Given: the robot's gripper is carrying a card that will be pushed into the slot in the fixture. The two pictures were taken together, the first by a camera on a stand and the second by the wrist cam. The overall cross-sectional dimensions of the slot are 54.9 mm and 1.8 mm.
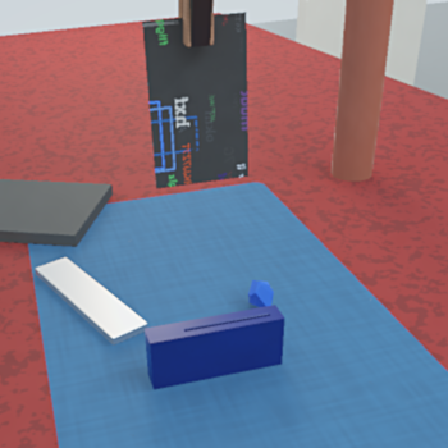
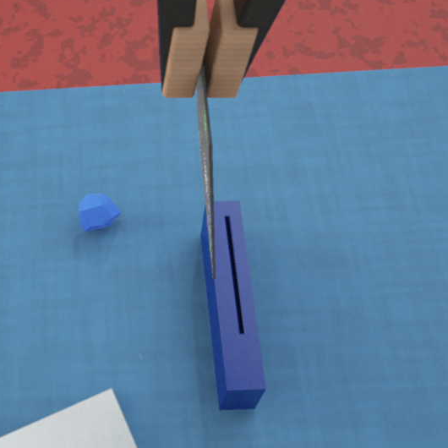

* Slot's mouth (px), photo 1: (227, 322)
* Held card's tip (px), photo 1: (202, 182)
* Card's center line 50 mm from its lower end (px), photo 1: (198, 90)
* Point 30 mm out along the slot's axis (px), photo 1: (227, 280)
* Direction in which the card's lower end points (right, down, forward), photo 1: [0.06, 0.87, 0.48]
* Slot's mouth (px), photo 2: (234, 272)
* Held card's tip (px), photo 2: (206, 204)
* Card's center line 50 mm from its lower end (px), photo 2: (203, 126)
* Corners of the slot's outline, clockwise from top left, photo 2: (225, 217), (229, 217), (244, 331), (240, 331)
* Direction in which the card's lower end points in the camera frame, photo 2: [0.16, 0.51, 0.85]
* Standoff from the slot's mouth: 85.8 mm
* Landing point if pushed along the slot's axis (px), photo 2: (192, 292)
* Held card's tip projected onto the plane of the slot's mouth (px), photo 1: (205, 308)

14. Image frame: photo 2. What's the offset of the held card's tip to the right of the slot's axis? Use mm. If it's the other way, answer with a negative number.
-15.7

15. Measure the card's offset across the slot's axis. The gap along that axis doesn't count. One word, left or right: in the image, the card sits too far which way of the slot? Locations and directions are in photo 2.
left

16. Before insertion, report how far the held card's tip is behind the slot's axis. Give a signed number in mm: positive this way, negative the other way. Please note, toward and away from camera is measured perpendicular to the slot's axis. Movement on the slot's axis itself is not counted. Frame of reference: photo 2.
-14.1

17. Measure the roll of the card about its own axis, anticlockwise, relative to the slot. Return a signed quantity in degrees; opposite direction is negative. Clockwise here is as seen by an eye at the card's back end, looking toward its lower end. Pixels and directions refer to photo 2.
-0.7

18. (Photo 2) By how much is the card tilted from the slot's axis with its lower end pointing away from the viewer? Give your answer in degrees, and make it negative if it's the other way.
+1.8

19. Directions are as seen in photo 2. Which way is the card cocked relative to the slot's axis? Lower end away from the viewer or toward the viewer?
Away

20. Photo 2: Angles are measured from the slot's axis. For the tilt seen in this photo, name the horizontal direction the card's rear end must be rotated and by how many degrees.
Right, 4.9°

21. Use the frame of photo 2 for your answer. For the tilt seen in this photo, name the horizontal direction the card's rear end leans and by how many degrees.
Left, 4.9°

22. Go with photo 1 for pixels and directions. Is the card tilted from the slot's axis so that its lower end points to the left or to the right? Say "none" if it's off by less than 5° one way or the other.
none

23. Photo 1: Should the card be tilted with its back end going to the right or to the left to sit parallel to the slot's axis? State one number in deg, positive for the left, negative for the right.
-1.8
